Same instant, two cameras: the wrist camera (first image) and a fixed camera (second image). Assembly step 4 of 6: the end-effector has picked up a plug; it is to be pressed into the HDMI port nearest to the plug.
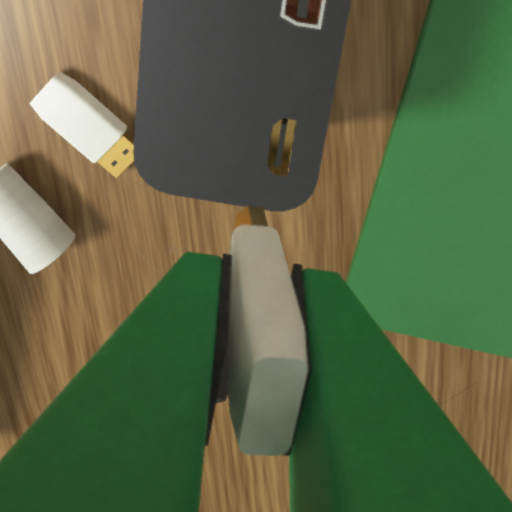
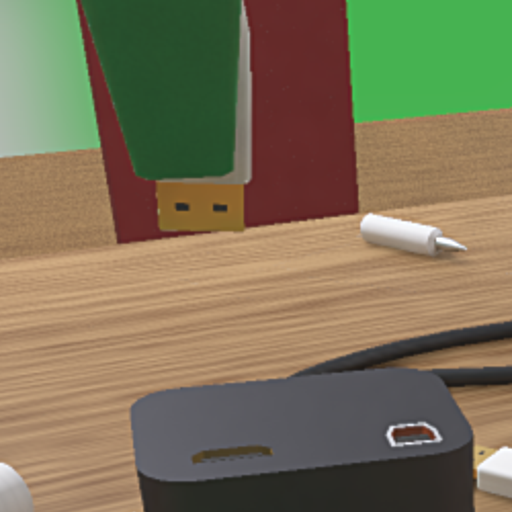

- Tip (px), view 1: (244, 240)
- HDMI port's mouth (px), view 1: (280, 147)
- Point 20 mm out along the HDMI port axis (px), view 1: (274, 188)
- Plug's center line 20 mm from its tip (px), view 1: (256, 312)
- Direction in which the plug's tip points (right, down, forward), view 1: [-0.12, -0.30, 0.95]
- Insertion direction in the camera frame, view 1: [0.09, -0.35, 0.93]
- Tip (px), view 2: (201, 225)
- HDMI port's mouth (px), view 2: (231, 453)
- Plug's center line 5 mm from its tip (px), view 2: (200, 197)
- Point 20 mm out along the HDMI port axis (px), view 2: (218, 349)
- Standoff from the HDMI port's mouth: 40.4 mm
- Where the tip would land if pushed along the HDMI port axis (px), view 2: (230, 444)
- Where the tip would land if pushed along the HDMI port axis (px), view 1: (264, 144)

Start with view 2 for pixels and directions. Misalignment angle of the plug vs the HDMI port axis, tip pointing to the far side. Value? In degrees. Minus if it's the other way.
11

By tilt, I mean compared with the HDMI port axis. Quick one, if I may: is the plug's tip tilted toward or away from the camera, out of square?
Away

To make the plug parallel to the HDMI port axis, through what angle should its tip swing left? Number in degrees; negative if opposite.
-5

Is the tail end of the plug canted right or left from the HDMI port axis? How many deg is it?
5 degrees right

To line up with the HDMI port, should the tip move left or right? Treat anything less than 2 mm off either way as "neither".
neither

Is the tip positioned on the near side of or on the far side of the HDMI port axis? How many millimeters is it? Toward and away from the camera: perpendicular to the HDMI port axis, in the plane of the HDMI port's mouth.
4.0 mm to the far side

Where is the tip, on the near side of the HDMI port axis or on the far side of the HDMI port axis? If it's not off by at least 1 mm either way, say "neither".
Far side

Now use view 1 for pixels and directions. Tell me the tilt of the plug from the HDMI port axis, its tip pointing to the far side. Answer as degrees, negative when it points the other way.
5

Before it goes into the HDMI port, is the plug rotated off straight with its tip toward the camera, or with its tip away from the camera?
It's rotated with its tip away from the camera.

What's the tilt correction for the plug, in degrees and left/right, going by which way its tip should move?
11° right

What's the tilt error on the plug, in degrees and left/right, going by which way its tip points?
11° left
